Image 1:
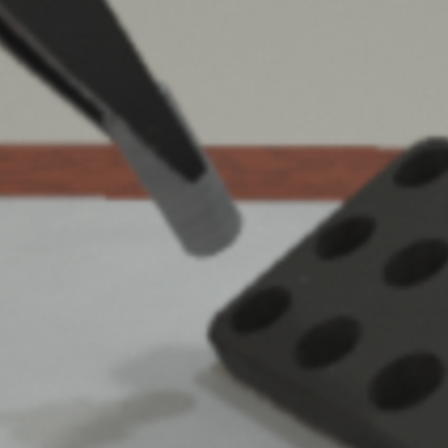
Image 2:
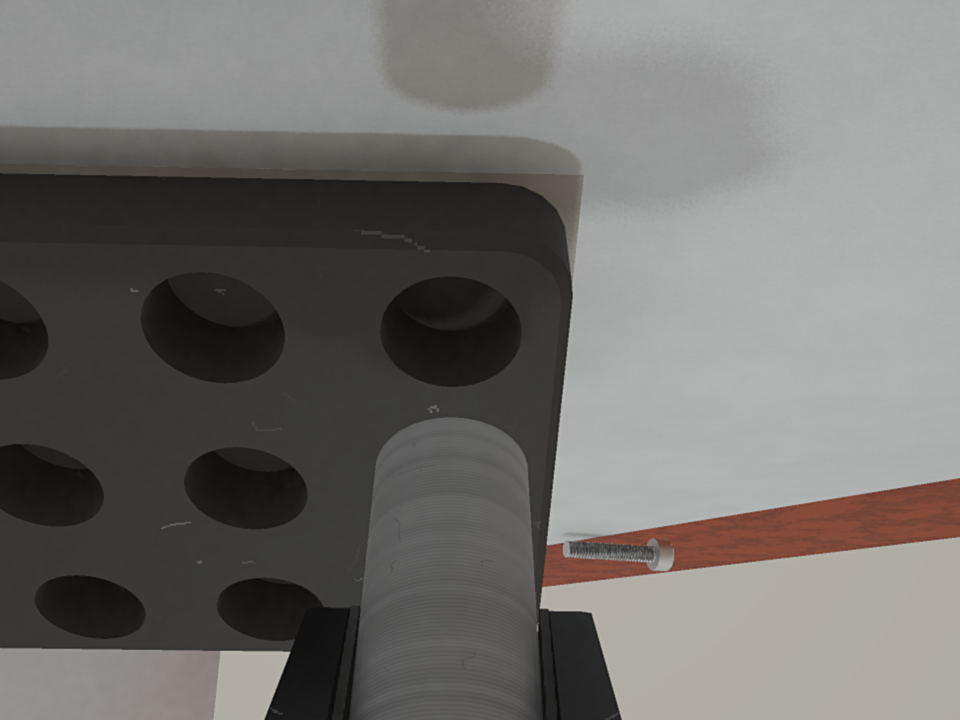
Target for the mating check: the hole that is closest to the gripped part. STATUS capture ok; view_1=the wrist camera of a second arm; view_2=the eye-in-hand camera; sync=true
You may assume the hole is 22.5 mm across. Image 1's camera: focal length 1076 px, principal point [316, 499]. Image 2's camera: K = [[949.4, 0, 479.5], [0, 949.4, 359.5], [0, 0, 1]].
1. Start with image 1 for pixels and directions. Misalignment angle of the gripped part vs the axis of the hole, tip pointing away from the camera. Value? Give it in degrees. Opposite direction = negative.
0

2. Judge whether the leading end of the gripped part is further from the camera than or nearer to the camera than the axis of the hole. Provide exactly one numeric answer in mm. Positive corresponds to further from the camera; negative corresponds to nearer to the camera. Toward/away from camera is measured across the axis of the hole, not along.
+1

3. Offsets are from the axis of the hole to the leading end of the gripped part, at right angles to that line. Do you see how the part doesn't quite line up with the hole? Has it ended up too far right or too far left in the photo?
It's ended up too far left.

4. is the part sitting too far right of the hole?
no
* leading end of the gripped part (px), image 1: [217, 239]
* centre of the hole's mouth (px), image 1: [260, 310]
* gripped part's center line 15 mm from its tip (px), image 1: [192, 199]
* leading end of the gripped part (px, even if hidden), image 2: [451, 461]
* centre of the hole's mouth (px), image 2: [451, 334]
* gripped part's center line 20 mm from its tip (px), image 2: [449, 583]
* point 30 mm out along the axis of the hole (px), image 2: [445, 474]
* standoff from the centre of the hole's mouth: 28 mm
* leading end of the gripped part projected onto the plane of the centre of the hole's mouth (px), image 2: [456, 332]
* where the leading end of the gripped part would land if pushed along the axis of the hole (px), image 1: [258, 310]

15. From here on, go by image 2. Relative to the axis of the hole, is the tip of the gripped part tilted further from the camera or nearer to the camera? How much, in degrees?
0°

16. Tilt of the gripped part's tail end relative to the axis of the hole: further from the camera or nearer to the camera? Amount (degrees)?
0°
